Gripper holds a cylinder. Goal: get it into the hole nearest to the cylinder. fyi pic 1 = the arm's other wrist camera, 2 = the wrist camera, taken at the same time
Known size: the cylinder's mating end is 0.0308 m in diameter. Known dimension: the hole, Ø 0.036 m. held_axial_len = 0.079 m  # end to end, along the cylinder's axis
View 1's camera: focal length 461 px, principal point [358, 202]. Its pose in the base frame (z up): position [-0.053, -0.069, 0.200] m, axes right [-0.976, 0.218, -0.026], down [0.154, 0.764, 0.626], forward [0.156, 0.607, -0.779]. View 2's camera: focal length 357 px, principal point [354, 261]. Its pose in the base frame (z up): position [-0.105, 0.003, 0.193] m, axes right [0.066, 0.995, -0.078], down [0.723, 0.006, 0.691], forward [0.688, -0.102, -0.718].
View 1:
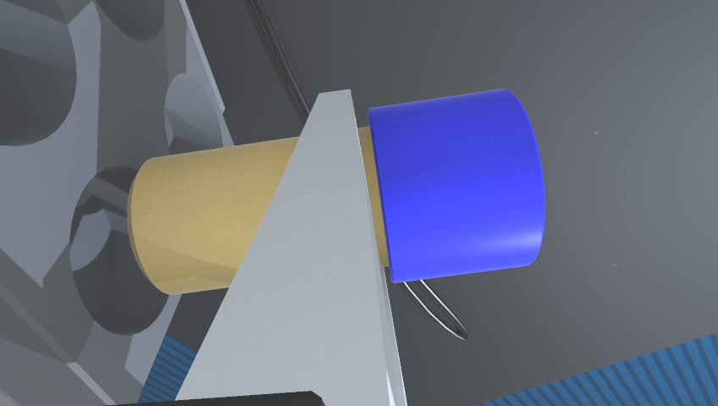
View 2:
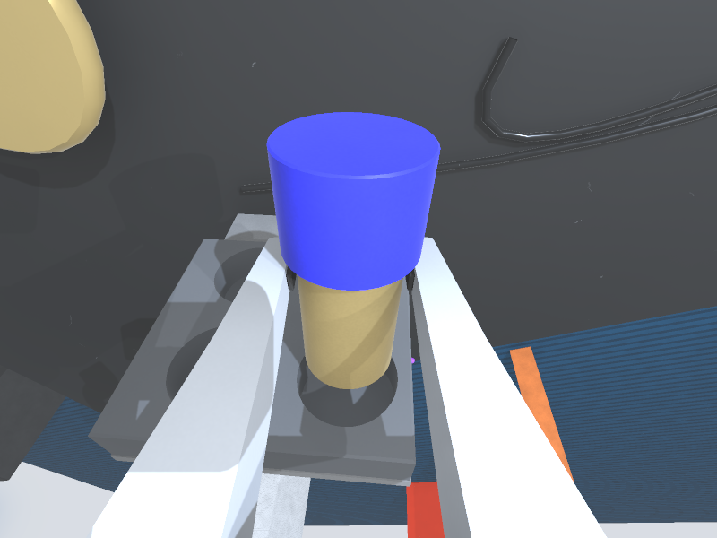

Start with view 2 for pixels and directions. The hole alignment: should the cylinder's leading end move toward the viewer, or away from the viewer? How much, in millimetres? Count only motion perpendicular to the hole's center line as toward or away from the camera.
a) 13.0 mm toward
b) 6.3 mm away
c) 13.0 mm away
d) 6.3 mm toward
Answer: d
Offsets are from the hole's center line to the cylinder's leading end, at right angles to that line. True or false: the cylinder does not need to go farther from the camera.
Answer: True
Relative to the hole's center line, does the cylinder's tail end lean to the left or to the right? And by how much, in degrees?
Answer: 2° right
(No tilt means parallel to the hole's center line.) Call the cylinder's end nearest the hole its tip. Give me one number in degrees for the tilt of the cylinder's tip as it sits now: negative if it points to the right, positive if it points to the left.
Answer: +2°
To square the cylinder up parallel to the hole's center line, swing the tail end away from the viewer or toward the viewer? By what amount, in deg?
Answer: 4° toward
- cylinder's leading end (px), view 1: [160, 226]
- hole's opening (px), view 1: [132, 248]
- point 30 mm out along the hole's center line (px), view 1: [266, 235]
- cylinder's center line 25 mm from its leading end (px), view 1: [269, 211]
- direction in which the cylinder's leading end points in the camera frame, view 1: [-0.99, 0.14, 0.04]
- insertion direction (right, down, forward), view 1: [-0.99, 0.10, 0.12]
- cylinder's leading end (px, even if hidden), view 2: [348, 353]
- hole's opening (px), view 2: [347, 375]
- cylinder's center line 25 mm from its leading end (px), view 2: [349, 305]
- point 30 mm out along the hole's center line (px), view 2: [345, 325]
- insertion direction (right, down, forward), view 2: [0.00, 0.72, 0.69]
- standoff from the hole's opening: 4.0 mm
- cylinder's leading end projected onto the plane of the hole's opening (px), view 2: [348, 359]
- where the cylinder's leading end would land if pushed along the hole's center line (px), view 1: [143, 228]
